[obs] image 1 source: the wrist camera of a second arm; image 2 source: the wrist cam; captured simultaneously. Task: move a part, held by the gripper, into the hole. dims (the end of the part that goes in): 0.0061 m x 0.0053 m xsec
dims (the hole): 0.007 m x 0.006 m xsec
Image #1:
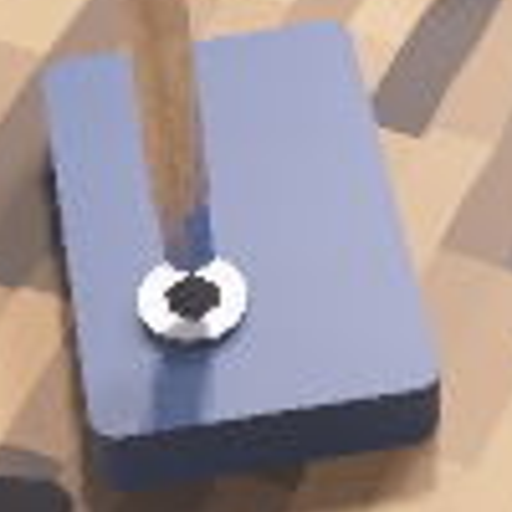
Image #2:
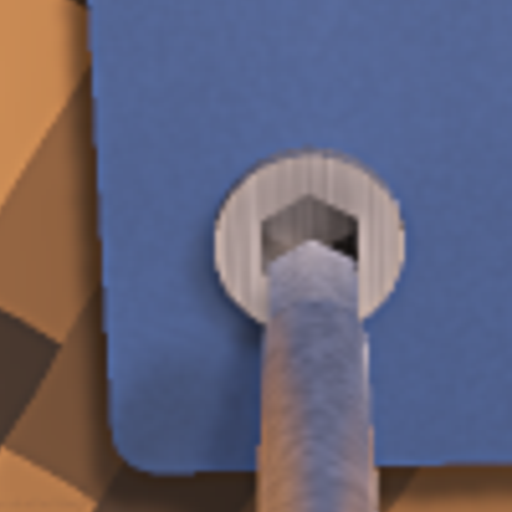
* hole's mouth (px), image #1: (192, 297)
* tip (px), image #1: (188, 256)
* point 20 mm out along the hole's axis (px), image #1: (176, 170)
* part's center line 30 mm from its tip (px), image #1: (161, 49)
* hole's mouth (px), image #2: (309, 246)
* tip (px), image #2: (313, 283)
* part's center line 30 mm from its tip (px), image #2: (317, 495)
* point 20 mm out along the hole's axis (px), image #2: (313, 371)
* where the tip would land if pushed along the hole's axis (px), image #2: (312, 245)
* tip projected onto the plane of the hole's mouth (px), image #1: (194, 296)
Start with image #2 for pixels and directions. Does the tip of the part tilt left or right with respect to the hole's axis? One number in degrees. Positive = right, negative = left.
0
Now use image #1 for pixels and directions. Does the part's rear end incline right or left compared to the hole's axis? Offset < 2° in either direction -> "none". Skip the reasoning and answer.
none
